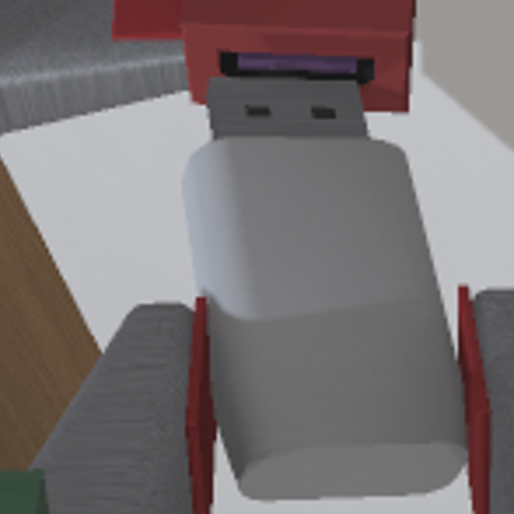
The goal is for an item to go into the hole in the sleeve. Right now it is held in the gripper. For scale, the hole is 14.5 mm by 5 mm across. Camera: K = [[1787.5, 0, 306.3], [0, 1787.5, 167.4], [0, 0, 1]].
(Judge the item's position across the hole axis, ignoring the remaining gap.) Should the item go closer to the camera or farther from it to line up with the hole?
Closer
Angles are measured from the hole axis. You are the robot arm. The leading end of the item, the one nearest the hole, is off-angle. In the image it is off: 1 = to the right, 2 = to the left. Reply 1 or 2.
2
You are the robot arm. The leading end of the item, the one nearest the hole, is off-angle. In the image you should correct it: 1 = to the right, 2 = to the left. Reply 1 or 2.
1
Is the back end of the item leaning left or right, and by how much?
Right, 14°
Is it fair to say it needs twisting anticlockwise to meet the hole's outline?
Yes
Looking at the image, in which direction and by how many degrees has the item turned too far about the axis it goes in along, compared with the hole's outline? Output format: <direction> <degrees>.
clockwise 15
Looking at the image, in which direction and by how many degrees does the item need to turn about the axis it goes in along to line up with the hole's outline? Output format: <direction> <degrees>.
counterclockwise 15
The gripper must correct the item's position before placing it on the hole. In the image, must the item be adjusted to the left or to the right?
To the right
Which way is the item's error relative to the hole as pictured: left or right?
Left
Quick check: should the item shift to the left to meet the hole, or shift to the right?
It should shift to the right.
